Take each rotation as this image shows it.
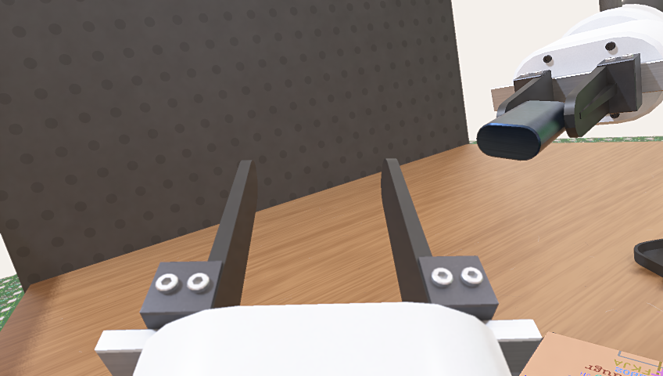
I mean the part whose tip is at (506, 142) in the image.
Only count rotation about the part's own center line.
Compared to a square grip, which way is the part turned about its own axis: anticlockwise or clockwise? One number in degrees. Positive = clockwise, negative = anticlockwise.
10
